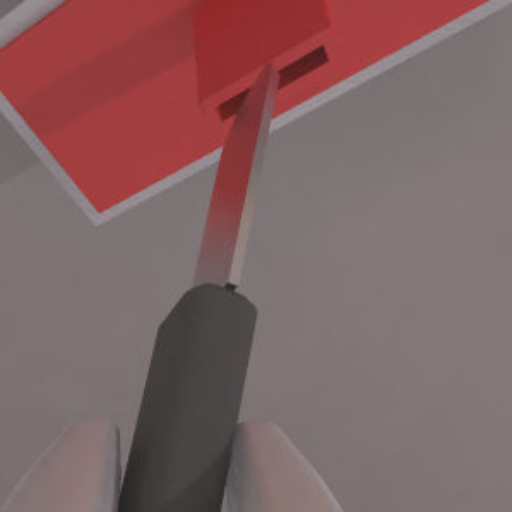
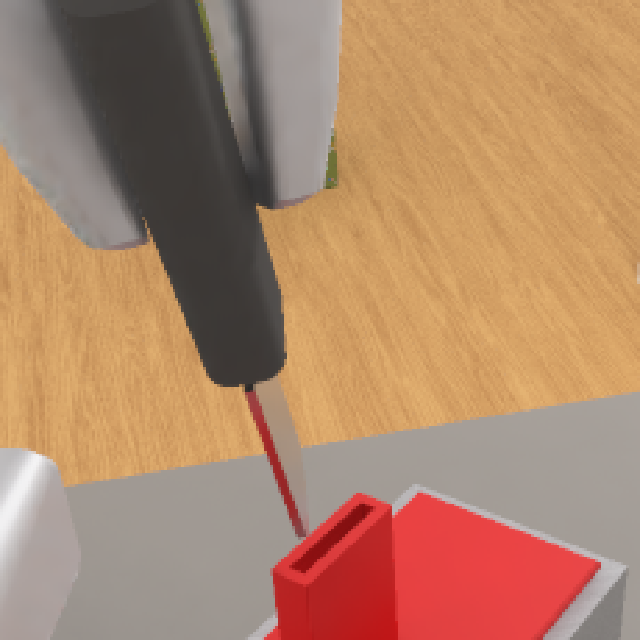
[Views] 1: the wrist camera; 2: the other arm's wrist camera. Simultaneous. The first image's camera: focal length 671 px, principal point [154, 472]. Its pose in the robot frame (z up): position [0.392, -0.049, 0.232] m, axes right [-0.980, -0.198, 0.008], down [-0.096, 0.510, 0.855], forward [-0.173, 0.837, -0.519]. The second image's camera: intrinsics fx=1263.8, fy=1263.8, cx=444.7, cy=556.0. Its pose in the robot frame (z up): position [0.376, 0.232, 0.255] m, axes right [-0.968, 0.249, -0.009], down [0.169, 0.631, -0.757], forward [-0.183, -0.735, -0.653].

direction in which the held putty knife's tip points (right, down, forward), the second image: [0.09, 0.51, 0.86]
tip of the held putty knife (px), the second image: [305, 509]

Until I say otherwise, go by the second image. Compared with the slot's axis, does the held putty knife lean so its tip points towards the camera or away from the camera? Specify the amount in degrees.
18 degrees away
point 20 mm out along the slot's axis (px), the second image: [326, 461]

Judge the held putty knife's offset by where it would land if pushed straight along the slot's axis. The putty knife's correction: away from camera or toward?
Toward the camera.

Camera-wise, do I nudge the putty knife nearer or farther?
nearer
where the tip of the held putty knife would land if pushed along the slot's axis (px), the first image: [252, 69]
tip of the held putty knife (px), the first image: [254, 86]
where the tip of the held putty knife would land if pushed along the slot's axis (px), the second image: [308, 533]

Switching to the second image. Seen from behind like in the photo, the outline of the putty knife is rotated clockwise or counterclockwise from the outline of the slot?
counterclockwise

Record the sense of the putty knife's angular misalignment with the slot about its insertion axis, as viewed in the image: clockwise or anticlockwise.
anticlockwise
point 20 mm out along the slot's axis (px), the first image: [279, 139]
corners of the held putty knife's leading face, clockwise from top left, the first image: [267, 60], [272, 62], [242, 110], [238, 108]
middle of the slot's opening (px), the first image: [270, 85]

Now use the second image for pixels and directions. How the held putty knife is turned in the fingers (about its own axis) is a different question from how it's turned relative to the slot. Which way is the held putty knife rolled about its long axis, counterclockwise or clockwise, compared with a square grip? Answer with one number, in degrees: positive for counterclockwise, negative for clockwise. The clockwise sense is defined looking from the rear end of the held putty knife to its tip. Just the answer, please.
-20

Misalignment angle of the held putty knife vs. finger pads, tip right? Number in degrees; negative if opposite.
10
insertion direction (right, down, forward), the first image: [-0.01, -0.85, 0.52]

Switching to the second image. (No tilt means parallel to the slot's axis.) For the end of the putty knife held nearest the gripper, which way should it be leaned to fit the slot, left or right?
right

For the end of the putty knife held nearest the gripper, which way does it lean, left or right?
left
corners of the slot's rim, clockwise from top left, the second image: [288, 567], [361, 502], [375, 508], [303, 574]
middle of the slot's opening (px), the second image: [333, 537]

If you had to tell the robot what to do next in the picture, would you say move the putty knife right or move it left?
I'd say move it right.

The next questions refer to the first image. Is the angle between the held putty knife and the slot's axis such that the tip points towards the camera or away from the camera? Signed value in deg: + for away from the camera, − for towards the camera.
-11
